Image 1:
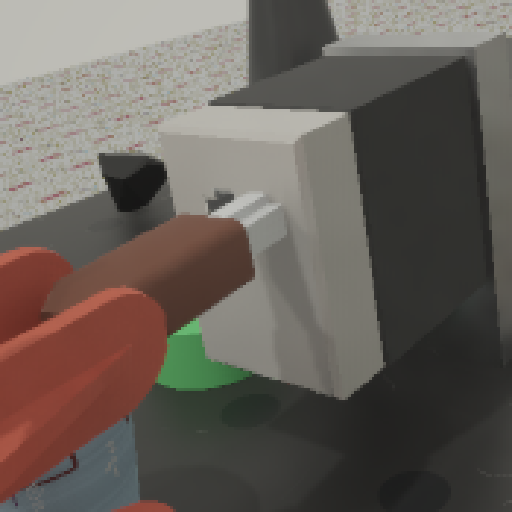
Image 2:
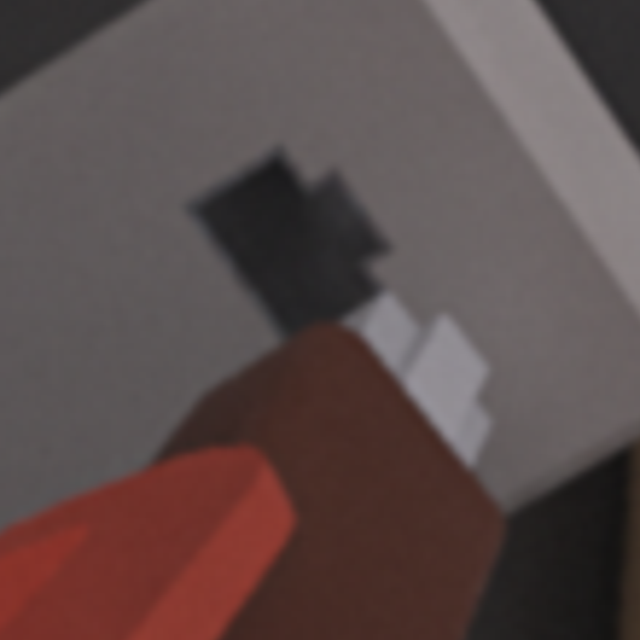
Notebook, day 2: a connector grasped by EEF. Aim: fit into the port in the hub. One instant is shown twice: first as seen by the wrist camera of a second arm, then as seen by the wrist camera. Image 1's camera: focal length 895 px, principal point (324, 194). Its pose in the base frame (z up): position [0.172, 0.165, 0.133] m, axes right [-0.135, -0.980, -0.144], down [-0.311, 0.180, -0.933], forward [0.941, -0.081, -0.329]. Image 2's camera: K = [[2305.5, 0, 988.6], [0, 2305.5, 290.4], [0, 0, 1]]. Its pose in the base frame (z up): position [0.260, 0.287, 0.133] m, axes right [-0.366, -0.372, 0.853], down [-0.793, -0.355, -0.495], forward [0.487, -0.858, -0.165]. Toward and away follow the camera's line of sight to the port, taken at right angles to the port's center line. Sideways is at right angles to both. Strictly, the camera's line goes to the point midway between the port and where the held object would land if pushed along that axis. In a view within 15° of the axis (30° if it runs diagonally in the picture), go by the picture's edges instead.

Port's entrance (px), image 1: (229, 217)
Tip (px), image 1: (263, 217)
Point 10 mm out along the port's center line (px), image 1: (196, 234)
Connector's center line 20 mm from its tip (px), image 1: (199, 256)
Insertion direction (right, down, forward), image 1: [0.61, -0.35, 0.71]
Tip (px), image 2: (403, 379)
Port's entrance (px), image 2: (290, 255)
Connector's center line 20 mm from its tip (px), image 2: (331, 505)
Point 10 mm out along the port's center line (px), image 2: (242, 299)
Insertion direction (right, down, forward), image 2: [0.01, -0.30, 0.96]
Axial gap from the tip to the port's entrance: 0.7 mm
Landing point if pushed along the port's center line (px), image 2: (406, 376)
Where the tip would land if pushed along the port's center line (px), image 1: (265, 216)
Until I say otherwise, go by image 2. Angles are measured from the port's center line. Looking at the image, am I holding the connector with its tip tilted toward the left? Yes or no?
Yes
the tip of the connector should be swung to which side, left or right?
right
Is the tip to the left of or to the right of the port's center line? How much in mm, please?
Right, 7.3 mm
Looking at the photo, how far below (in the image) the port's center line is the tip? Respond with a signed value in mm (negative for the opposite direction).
8.7
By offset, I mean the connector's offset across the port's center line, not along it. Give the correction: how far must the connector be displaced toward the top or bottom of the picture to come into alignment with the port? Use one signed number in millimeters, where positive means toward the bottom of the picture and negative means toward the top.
-8.7 mm
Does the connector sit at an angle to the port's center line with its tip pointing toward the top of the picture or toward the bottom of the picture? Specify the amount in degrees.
Up, 3°
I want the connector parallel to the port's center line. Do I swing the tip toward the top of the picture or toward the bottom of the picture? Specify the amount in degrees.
Down, 3°
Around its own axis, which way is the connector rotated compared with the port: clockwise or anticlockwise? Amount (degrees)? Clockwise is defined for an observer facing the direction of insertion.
Anticlockwise, 1°
